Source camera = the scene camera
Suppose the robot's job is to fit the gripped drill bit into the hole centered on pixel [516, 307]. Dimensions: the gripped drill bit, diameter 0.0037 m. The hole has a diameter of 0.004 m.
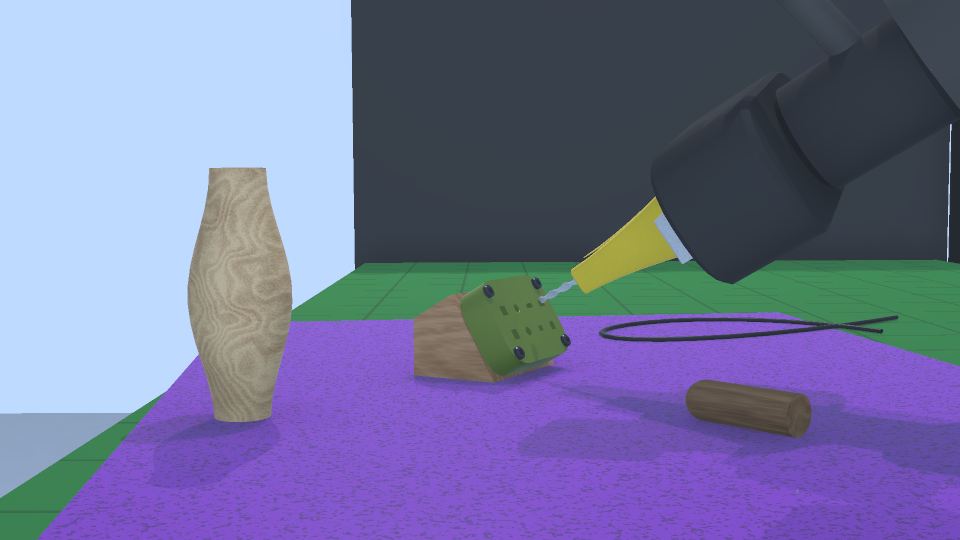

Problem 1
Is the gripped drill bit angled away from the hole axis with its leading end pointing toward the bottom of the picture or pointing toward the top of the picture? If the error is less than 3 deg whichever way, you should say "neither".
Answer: neither

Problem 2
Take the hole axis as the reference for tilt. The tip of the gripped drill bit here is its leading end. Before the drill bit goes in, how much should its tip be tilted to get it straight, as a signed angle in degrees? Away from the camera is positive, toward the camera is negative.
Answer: -19°

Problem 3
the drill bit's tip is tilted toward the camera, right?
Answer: no

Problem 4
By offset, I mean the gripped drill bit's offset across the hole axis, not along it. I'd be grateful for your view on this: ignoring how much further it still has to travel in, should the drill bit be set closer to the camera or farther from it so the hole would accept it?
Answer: closer

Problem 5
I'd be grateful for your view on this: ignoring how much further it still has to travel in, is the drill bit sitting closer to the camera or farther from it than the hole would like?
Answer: farther

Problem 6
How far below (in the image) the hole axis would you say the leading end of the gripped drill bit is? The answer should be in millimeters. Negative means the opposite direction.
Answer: +2.6

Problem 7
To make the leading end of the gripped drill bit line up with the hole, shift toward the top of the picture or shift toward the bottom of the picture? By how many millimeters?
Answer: 2.6 mm up
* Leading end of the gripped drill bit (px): (540, 300)
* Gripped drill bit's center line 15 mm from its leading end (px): (561, 288)
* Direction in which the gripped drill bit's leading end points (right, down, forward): [-0.58, 0.36, 0.73]
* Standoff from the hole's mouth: 10.4 mm
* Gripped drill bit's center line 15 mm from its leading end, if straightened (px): (566, 284)
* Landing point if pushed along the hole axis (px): (523, 310)
